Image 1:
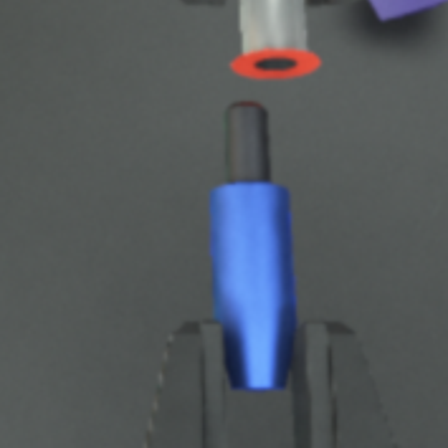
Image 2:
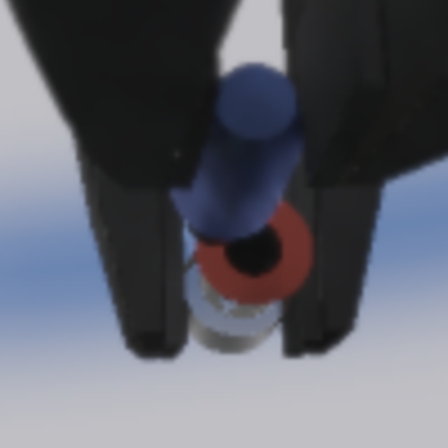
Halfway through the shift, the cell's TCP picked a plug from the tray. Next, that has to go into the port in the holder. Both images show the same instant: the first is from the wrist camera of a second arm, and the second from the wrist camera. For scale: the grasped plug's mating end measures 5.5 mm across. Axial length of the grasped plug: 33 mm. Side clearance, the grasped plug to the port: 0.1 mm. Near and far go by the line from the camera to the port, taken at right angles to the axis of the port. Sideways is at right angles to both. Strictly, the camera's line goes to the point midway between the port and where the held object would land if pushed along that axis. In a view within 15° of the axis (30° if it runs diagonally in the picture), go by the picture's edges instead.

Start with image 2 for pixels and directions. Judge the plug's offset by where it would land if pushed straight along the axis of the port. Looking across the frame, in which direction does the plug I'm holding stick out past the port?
To the left.
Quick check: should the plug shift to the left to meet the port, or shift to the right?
It should shift to the right.
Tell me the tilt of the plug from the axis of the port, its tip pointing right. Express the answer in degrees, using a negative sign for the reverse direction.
0
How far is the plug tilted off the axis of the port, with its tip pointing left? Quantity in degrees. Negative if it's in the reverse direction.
0
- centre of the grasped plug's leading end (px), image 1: x=245, y=106
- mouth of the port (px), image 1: x=275, y=64
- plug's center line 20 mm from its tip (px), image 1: x=252, y=267
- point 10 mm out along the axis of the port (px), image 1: x=280, y=139
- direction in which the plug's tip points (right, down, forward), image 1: [0.00, -0.91, 0.41]
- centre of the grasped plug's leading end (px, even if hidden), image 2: x=213, y=220
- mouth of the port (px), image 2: x=253, y=248
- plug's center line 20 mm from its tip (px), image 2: x=236, y=154
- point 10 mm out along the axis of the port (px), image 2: x=265, y=219
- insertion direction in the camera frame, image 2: [0.00, 0.32, 0.95]
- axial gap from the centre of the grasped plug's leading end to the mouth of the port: 6.0 mm
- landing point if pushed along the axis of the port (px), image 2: x=207, y=237
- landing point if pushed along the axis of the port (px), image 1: x=243, y=61
